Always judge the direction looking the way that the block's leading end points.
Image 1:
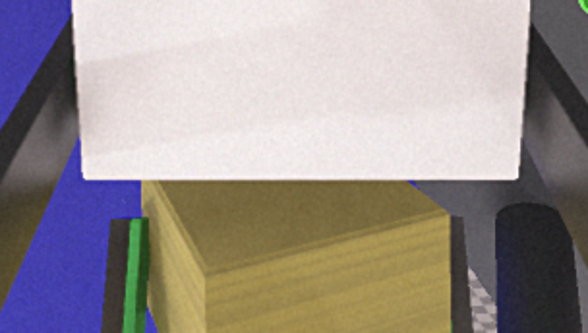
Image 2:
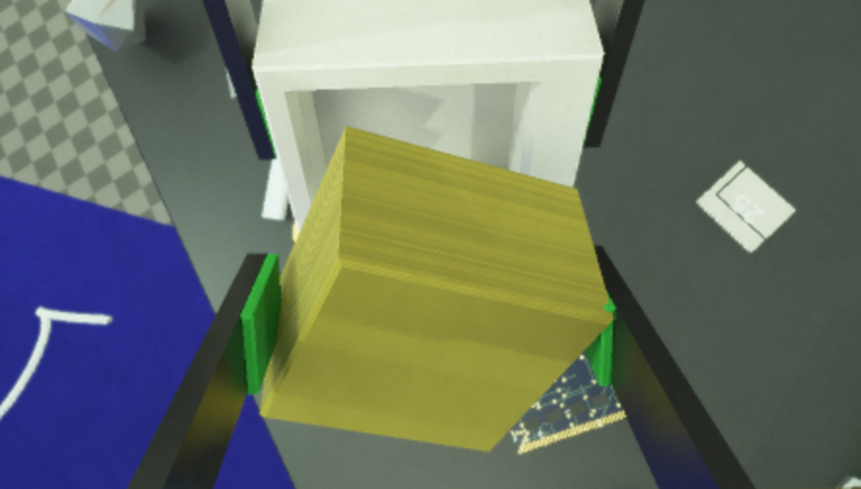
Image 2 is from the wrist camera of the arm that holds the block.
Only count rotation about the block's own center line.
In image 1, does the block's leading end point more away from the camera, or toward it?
toward
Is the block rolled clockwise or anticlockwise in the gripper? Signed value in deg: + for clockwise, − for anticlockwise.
22
